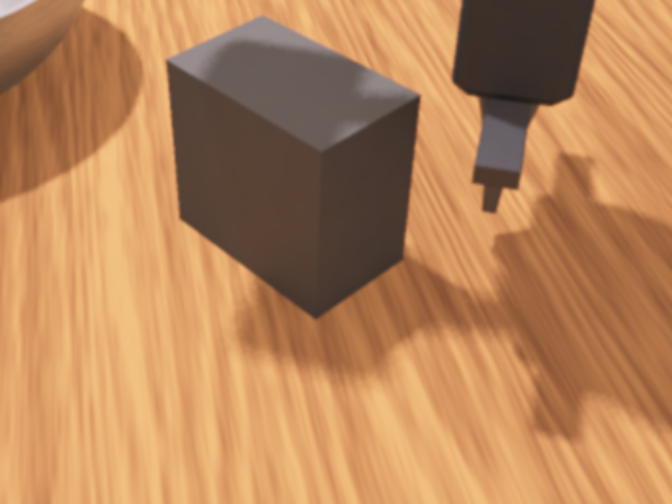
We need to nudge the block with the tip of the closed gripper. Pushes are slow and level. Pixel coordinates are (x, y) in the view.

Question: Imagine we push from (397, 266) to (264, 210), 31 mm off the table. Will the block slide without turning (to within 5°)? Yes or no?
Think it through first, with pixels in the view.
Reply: In the view, it goes mostly left.
The center of mass is at (288, 162).
The push's line passes below the center of mass.
Pushing left, below the center of mass, turns it clockwise.
Answer: No
